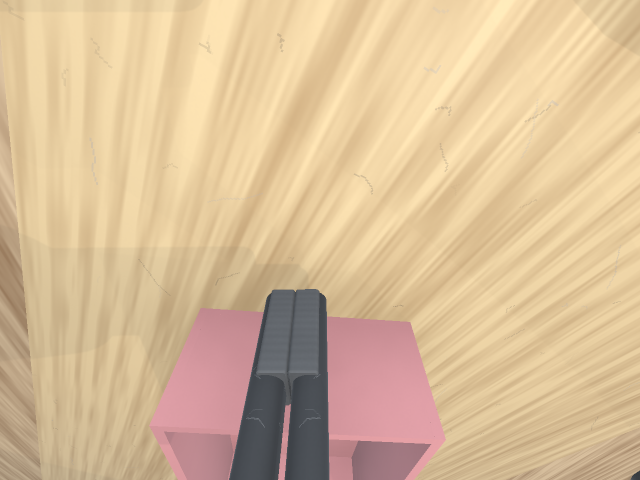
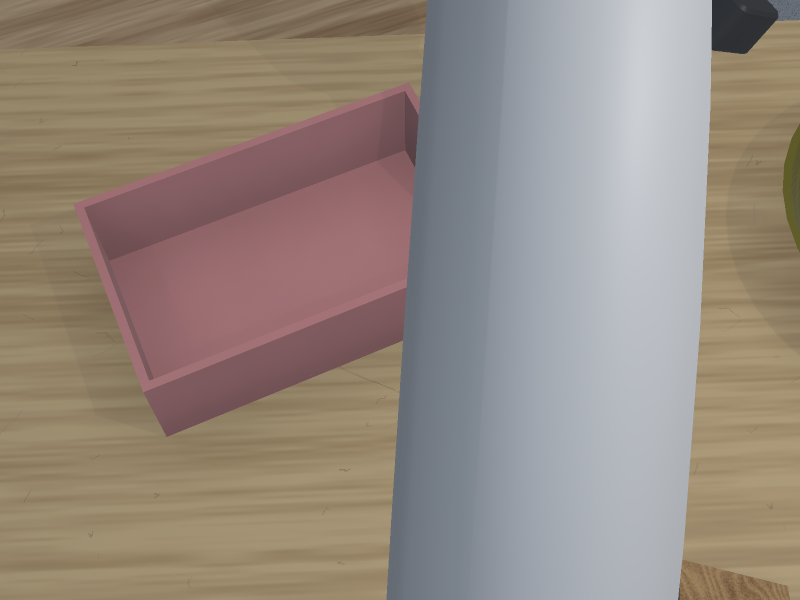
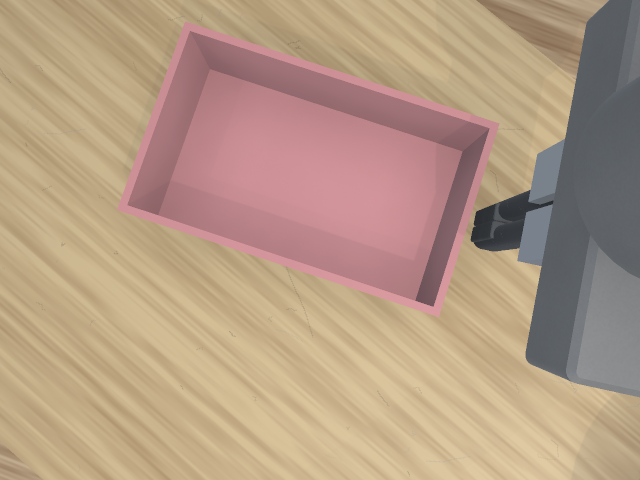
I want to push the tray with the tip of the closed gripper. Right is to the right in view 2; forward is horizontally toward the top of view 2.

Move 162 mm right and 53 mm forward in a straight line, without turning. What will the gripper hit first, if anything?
Nothing
